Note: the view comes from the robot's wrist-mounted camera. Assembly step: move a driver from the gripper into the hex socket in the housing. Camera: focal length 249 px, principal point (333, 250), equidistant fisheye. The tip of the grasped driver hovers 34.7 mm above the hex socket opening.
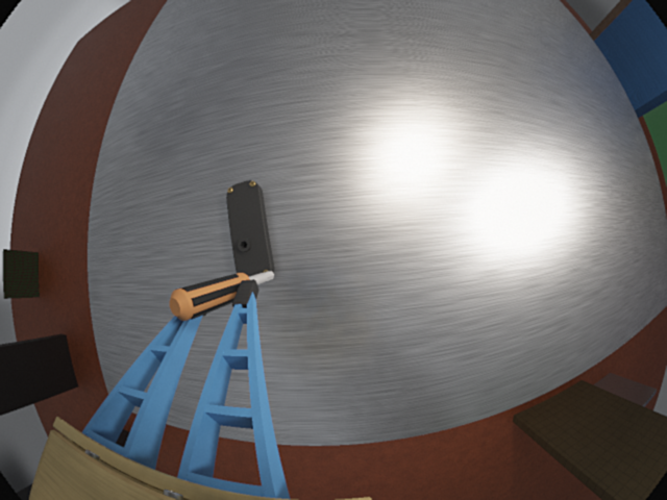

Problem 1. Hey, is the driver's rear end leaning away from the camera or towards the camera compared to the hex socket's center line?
Away

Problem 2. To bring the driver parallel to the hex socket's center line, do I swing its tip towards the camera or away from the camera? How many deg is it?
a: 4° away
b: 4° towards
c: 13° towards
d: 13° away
d

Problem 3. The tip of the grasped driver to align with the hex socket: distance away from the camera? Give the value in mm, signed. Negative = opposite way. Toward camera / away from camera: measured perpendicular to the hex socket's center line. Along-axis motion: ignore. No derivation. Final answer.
38.1

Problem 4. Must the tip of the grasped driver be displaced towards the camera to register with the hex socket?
No

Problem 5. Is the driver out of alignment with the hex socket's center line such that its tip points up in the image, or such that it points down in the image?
Up

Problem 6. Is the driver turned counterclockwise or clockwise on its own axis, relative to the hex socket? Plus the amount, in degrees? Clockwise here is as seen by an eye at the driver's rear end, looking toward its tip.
Unclear from this view: probably between 29° clockwise and 9° counterclockwise. I'd look again from closer, or from another side.
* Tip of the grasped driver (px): (270, 275)
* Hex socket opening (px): (243, 244)
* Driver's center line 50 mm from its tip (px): (223, 290)
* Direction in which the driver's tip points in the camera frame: [0.28, -0.08, 0.96]
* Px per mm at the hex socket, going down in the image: 1.2
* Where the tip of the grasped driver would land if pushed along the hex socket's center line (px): (282, 274)
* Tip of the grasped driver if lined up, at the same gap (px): (225, 240)
